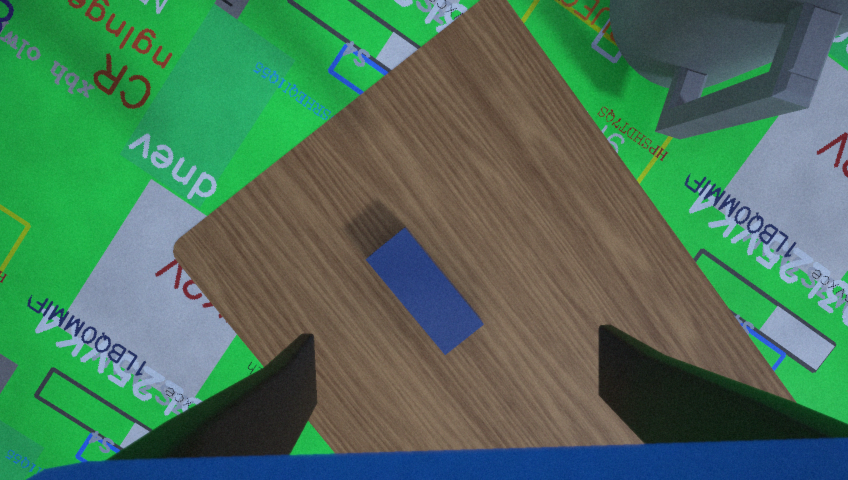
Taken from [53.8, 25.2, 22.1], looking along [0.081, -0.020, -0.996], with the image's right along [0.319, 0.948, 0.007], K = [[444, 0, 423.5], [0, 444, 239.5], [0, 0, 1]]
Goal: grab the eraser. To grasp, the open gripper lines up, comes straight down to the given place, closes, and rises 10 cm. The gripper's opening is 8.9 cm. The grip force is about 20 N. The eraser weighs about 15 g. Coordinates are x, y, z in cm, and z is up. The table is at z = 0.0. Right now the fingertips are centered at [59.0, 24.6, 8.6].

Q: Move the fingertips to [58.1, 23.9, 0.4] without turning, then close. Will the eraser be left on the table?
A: No

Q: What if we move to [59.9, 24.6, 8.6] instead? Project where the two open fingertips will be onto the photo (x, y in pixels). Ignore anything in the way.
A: [325, 395] and [606, 387]

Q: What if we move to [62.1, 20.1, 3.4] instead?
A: [269, 423] and [472, 416]

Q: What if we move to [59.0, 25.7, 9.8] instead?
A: [339, 374] and [650, 365]

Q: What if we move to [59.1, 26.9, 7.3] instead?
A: [387, 336] and [648, 328]

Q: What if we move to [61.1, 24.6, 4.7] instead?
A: [356, 382] and [575, 375]

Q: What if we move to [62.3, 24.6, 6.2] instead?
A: [360, 426] and [598, 419]
